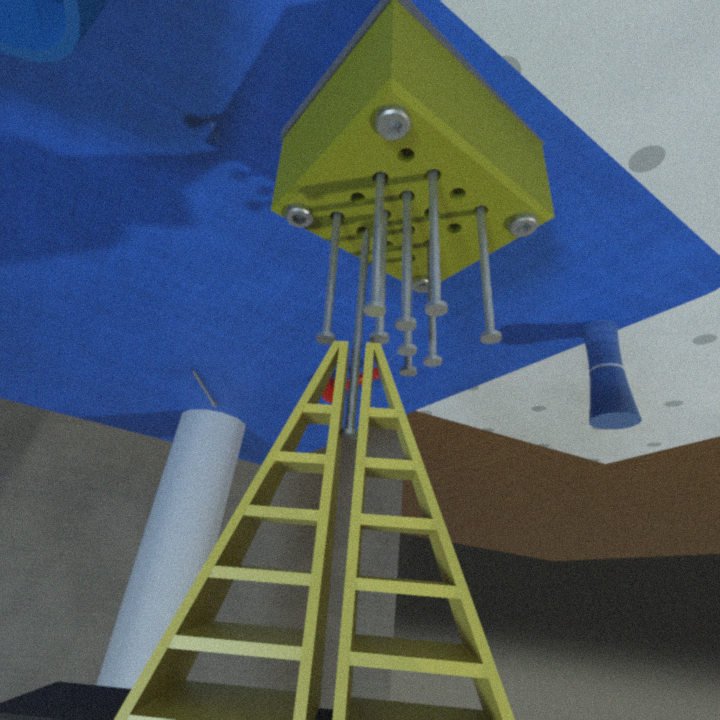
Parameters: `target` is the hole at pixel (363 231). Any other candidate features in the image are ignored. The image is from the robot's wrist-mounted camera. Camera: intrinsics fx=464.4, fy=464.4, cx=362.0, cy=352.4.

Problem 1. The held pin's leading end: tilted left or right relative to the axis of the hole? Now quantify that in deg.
1.2 degrees right

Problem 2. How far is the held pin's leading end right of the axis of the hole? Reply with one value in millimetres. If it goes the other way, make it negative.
1.0

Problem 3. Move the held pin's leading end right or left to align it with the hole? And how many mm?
1.0 mm left

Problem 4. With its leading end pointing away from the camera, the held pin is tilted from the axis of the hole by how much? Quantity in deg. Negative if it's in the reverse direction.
0.5

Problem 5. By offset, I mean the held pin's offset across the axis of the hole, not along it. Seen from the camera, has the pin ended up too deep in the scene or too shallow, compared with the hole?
Too shallow

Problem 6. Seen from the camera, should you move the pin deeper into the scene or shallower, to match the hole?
Deeper

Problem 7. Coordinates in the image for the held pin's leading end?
(366, 228)

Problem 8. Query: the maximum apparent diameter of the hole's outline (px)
14

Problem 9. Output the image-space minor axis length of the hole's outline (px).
10

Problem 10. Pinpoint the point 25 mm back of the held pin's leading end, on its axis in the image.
(359, 313)

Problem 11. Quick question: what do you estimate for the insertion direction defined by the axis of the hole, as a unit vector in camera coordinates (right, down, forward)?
[0.05, -0.90, 0.44]

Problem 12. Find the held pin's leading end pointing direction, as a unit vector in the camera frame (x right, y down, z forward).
[0.07, -0.89, 0.45]

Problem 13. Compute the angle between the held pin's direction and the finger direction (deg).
2.5

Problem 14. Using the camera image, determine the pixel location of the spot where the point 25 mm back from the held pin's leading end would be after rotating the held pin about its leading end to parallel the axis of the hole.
(362, 314)

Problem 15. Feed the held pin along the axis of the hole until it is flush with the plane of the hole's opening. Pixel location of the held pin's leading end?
(367, 219)

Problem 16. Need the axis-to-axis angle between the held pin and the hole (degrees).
1.3
